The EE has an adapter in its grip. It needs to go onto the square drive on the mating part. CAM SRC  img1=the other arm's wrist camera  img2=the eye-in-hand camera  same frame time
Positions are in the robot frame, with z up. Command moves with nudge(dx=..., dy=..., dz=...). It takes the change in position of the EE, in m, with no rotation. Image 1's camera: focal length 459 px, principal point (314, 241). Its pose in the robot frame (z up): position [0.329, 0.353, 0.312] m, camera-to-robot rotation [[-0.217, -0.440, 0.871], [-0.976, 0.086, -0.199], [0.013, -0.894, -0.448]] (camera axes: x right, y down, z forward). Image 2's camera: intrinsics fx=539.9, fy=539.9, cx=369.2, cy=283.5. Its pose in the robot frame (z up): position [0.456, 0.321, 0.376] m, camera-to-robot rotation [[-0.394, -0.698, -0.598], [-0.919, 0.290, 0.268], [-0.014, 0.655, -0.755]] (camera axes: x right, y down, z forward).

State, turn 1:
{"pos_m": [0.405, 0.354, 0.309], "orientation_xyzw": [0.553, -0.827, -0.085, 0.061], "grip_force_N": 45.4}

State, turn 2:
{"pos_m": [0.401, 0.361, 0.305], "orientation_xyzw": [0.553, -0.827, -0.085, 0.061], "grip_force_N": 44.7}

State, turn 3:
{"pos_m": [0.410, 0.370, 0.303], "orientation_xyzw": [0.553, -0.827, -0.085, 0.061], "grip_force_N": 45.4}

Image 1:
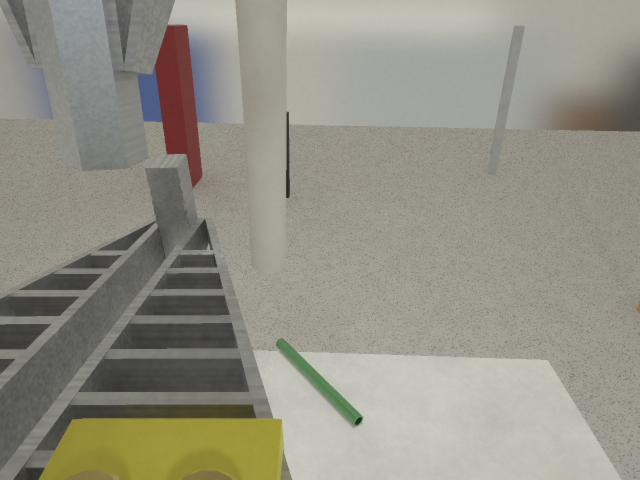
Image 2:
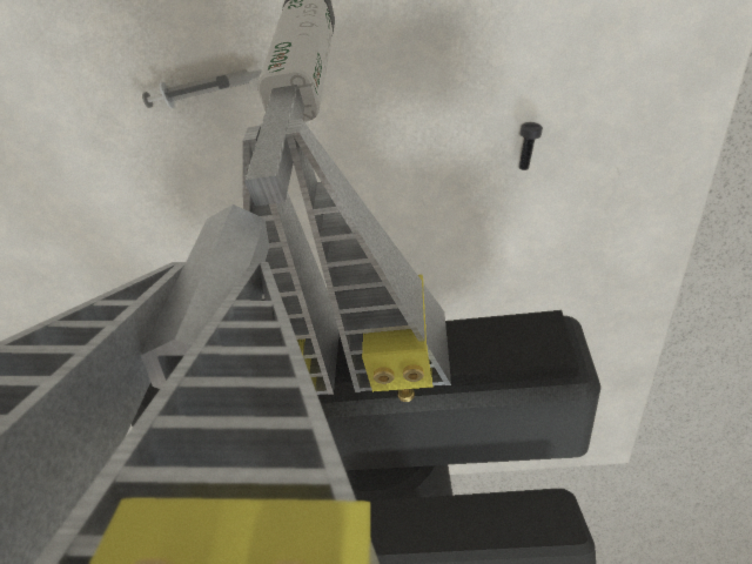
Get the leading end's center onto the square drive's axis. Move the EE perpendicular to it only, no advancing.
nudge(dx=0.005, dy=-0.009, dz=0.001)
